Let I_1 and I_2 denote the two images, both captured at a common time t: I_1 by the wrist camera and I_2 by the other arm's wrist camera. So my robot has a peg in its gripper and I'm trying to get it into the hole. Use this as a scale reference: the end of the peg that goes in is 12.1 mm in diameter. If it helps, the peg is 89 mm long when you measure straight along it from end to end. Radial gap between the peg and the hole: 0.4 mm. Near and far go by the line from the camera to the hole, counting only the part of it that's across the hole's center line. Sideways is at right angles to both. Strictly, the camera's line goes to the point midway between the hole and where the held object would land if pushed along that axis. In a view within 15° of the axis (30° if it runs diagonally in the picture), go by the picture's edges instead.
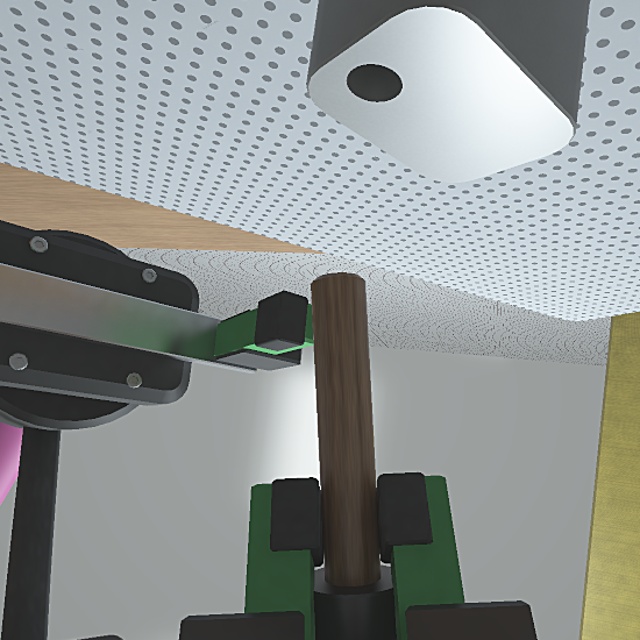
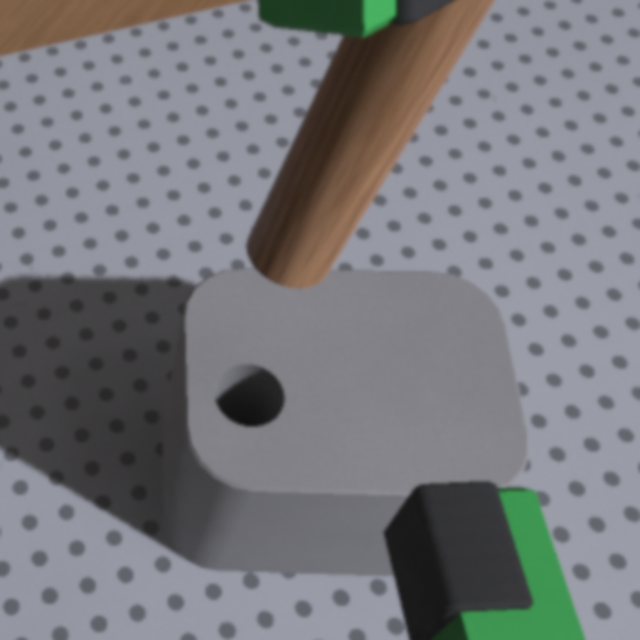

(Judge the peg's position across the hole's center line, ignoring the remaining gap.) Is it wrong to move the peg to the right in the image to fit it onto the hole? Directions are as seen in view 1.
No

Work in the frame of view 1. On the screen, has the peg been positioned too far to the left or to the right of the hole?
It has been positioned too far to the left.

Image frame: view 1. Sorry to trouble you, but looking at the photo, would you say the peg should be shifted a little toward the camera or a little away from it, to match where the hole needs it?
away

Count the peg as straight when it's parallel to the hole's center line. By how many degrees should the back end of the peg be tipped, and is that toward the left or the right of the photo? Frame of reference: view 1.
10.7°, toward the left.
